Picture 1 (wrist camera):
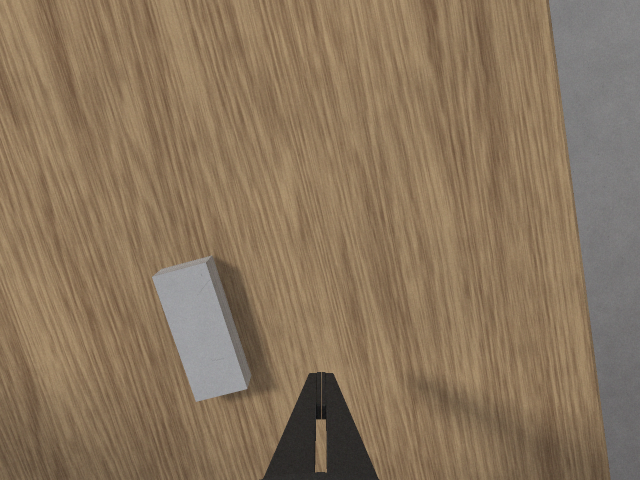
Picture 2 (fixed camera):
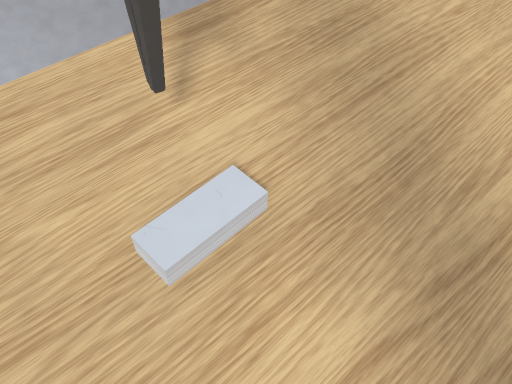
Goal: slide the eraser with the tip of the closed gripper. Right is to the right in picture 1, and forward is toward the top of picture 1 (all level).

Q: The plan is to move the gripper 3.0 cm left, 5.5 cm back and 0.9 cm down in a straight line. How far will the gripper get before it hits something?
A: All the way
